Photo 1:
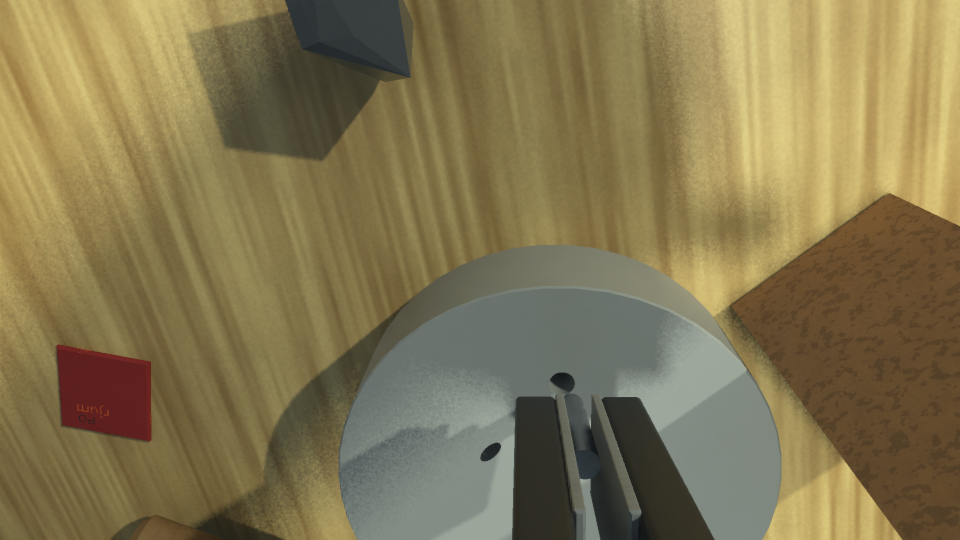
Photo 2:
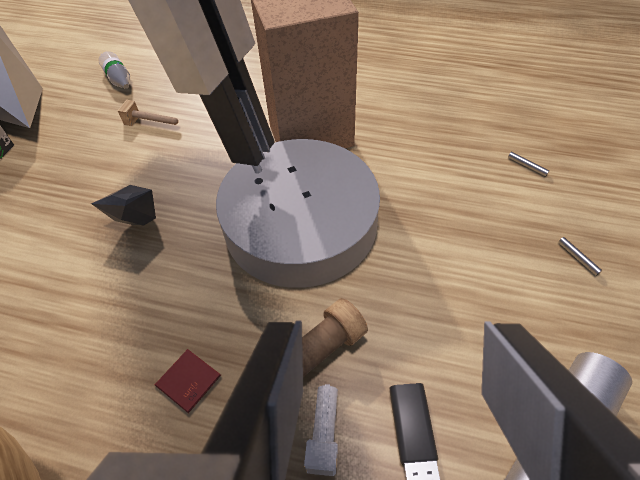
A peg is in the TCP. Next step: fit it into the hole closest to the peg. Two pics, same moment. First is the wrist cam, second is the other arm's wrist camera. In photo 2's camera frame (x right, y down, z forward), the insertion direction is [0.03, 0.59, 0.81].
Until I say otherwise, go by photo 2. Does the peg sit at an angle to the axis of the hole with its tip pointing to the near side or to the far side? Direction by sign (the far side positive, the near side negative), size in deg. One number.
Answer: -8
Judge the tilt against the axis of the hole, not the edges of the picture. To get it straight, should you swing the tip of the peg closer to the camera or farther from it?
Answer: farther
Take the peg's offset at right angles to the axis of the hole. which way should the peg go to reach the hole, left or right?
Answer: left
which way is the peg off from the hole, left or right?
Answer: right
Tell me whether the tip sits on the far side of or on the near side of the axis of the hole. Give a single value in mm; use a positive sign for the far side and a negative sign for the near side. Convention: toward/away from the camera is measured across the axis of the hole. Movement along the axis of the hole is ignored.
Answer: +0.9
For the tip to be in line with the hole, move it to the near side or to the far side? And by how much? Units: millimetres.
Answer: Near side, 0.9 mm
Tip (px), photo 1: (571, 405)
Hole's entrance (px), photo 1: (561, 383)
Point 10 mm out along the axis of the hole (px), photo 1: (565, 410)
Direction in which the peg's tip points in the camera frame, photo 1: [0.06, -0.15, 0.99]
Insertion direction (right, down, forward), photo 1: [0.05, -0.37, 0.93]
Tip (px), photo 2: (258, 170)
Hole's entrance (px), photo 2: (258, 181)
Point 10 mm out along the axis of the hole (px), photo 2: (256, 169)
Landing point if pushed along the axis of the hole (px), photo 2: (260, 179)
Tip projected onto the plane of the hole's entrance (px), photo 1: (568, 384)
